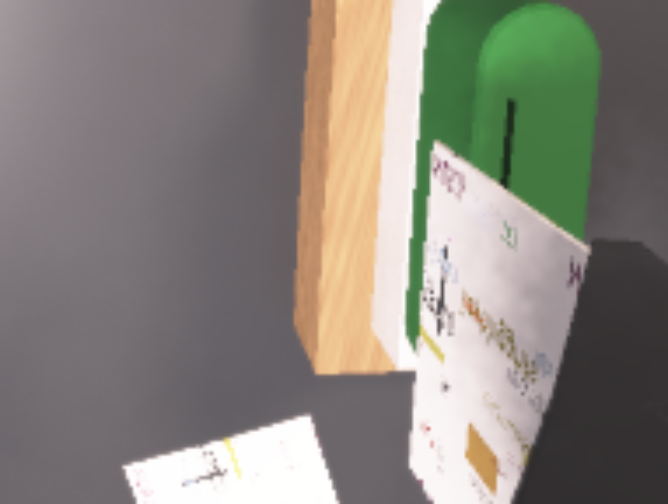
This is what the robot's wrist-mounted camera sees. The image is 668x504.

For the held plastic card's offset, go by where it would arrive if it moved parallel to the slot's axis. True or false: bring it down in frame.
True
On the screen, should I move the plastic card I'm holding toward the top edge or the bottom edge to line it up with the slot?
bottom
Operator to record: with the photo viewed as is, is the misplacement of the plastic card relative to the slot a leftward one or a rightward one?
Leftward
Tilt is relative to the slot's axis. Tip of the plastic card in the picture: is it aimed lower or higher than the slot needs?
lower
